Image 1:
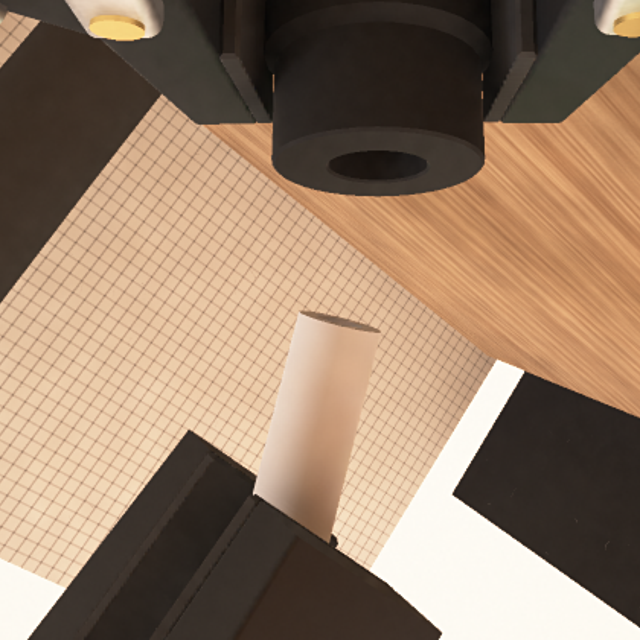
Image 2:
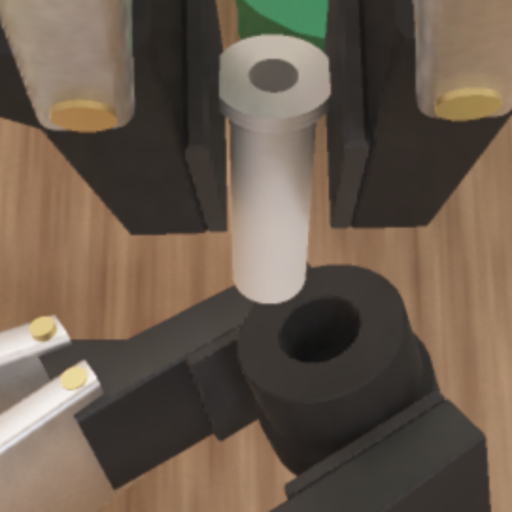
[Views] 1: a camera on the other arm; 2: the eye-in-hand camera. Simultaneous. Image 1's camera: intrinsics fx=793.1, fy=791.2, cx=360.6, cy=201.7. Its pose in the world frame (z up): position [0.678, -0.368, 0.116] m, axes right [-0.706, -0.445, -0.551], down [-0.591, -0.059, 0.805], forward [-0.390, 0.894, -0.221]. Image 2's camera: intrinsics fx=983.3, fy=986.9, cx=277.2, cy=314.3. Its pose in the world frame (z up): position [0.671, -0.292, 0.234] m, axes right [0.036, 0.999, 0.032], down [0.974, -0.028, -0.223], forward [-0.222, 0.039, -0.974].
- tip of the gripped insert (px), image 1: [340, 321]
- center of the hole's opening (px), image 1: [377, 167]
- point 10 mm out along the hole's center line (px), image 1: [378, 245]
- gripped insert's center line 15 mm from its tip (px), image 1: [307, 452]
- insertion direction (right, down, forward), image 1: [0.00, -0.96, 0.27]
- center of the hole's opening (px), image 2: [319, 328]
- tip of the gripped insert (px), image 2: [269, 274]
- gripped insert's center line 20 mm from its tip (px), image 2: [271, 168]
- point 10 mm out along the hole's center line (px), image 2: [301, 285]
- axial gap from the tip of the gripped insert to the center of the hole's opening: 19.8 mm
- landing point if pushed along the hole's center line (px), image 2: [308, 363]
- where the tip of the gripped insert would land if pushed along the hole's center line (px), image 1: [341, 155]
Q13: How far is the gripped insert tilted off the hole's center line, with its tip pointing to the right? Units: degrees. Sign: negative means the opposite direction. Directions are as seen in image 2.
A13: -15
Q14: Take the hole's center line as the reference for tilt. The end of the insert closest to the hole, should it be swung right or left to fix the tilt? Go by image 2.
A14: It should be swung right.
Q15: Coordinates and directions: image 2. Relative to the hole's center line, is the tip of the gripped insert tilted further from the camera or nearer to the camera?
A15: further
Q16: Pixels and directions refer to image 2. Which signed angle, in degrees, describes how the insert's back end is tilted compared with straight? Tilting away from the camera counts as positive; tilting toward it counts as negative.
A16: -11°
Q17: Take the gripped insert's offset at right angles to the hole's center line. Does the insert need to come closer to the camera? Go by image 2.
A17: No.
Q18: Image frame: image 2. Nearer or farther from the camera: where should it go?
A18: farther
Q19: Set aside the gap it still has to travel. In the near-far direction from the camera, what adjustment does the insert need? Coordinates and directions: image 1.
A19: Move it farther from the camera.
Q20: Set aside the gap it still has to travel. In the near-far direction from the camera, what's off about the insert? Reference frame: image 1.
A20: It's too near the camera.
